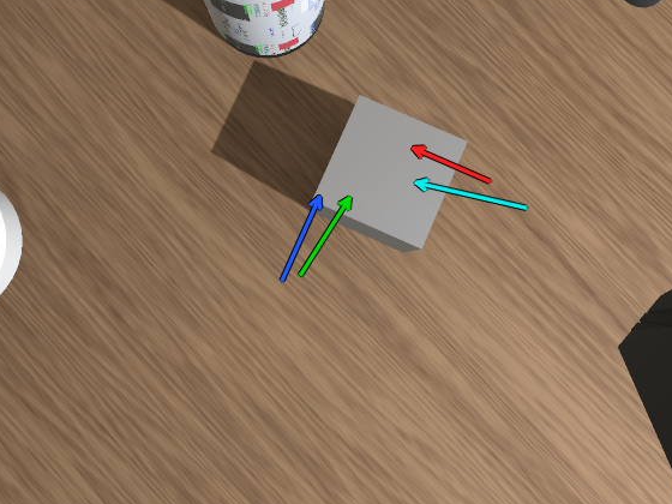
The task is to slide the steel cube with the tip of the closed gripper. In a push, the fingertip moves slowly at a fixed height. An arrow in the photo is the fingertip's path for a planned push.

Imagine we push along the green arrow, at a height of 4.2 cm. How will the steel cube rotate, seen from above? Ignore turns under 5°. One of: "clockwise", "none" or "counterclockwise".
clockwise
